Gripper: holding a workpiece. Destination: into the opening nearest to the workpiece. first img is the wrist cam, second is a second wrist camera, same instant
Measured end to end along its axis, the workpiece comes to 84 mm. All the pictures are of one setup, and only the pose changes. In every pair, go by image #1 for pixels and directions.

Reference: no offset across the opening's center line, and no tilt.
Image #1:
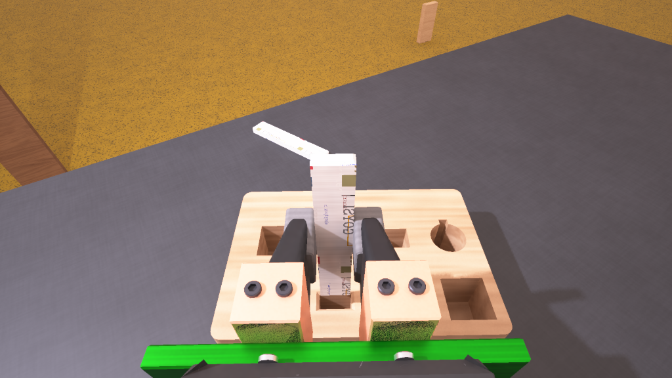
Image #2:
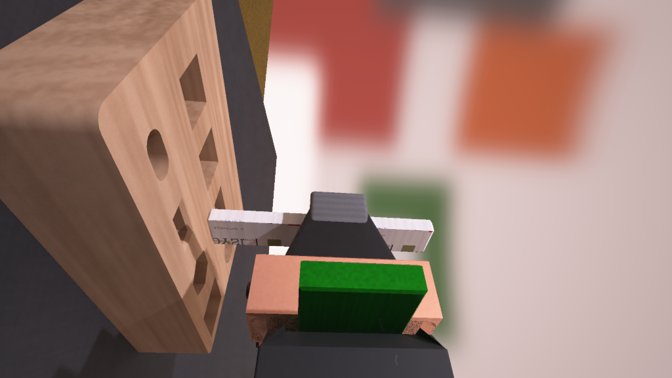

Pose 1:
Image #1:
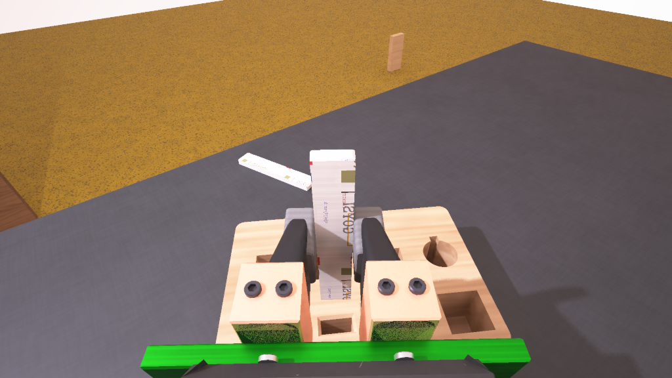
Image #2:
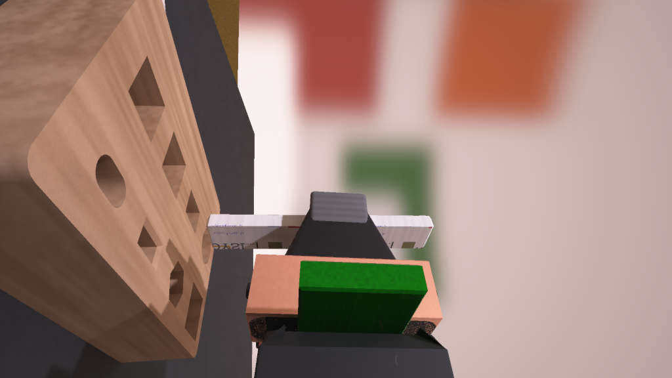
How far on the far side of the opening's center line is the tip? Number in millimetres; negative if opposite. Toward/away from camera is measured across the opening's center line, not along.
5
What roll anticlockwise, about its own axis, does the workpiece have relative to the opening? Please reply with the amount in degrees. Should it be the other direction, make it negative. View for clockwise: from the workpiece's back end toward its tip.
-5
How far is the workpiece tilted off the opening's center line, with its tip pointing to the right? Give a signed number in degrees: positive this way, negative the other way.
0

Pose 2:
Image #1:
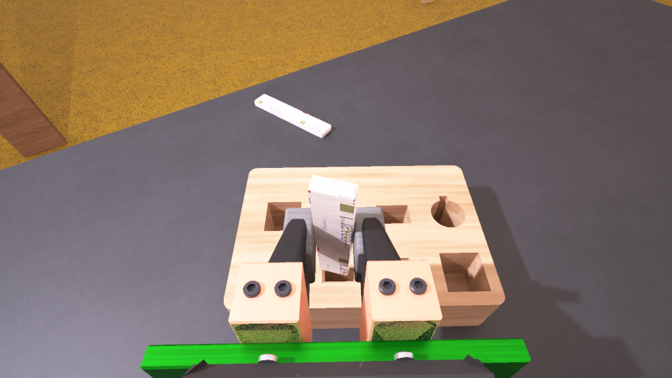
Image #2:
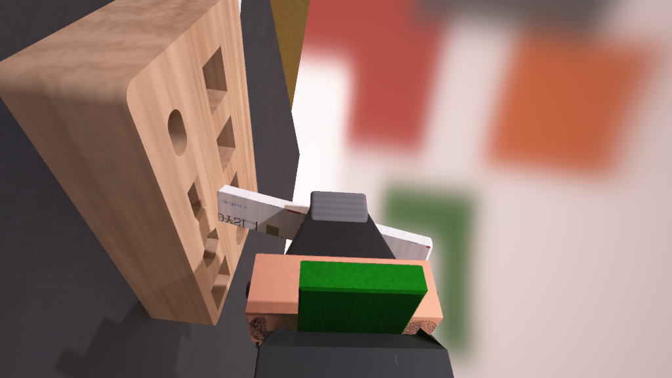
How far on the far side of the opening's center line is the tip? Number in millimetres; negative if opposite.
-2
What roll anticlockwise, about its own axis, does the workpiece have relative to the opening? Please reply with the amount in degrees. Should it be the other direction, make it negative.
-15
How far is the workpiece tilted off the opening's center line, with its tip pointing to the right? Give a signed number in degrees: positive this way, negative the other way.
0

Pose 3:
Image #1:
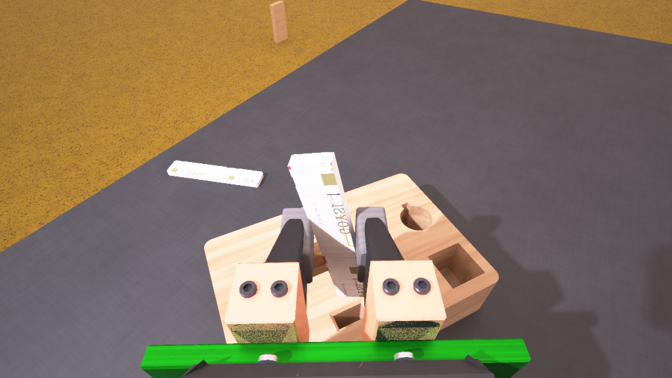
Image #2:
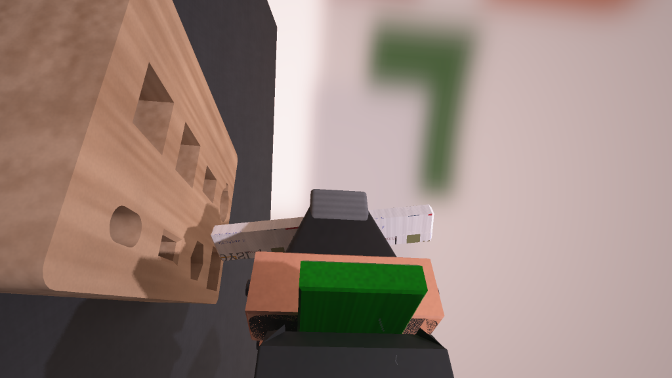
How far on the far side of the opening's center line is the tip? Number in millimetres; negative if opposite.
4
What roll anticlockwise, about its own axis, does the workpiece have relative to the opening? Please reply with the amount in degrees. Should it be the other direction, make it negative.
-34
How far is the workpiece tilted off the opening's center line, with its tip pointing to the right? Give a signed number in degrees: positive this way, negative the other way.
11
